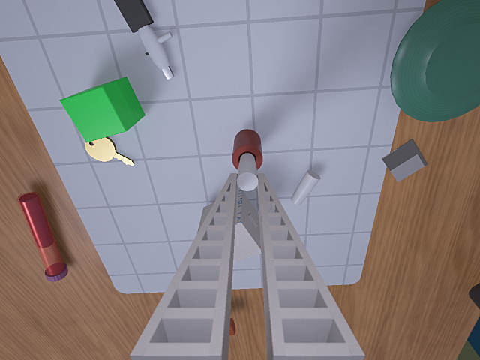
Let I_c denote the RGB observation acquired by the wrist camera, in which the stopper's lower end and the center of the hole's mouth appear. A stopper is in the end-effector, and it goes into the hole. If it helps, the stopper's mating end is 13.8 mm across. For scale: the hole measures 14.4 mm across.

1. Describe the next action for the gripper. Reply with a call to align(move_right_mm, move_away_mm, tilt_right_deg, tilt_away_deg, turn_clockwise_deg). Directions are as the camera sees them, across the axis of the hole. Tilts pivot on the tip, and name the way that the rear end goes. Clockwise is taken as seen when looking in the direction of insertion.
align(0.0, 0.2, 0, 0, 0)

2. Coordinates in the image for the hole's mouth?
(247,160)

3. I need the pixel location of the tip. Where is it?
(247,159)

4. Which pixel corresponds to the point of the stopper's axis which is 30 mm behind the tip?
(247,179)

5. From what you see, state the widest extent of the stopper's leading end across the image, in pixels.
14 px

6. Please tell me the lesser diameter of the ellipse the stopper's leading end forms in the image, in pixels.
13 px

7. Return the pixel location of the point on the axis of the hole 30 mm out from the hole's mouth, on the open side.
(247,179)

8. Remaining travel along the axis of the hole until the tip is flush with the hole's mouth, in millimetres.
0.2 mm

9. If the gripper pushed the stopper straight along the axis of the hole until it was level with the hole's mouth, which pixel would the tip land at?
(247,159)
